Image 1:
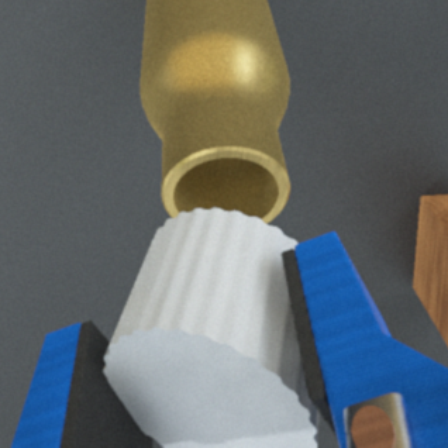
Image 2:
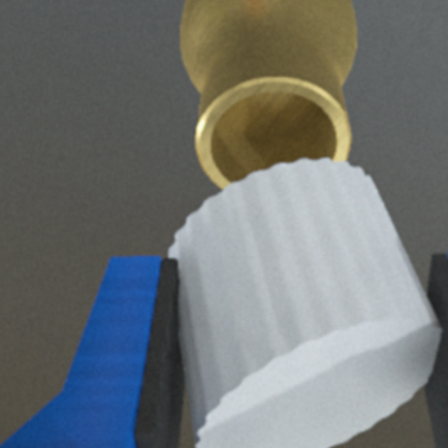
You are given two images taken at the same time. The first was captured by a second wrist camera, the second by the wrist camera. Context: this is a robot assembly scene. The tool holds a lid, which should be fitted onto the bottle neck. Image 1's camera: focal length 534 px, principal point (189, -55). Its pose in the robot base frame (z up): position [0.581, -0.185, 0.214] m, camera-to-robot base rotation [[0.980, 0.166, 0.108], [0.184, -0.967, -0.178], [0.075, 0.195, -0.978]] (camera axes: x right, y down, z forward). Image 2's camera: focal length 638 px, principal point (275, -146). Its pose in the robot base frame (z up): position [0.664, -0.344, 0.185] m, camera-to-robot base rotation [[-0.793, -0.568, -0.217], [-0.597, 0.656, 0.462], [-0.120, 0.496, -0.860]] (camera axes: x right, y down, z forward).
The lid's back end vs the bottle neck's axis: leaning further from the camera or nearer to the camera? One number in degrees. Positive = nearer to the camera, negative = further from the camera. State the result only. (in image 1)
+6
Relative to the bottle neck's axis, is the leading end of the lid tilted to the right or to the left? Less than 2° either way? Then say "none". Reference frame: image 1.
right
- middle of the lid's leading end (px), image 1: (235, 277)
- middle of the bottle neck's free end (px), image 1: (226, 195)
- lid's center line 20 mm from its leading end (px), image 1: (206, 397)
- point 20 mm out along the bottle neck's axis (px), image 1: (236, 290)
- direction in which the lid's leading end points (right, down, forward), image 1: [0.29, -0.37, 0.88]
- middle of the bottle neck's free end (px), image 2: (274, 145)
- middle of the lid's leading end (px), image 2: (276, 232)
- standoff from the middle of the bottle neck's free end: 17.8 mm
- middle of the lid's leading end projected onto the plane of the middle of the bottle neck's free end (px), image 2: (272, 146)
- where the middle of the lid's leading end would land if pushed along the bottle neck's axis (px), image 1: (226, 194)
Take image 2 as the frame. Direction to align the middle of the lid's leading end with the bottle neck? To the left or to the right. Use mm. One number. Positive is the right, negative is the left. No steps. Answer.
+0.2
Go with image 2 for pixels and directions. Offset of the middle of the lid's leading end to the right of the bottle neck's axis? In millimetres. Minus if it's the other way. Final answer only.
-0.2
